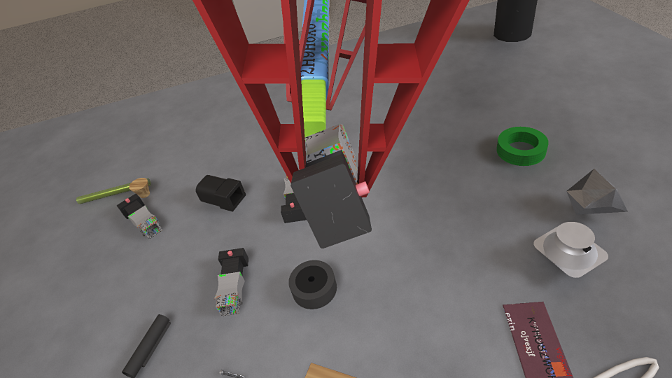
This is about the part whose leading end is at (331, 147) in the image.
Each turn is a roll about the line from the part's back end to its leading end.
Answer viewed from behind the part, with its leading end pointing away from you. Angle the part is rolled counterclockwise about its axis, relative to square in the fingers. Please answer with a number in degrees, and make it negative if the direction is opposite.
22

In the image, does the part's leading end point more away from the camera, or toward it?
Away
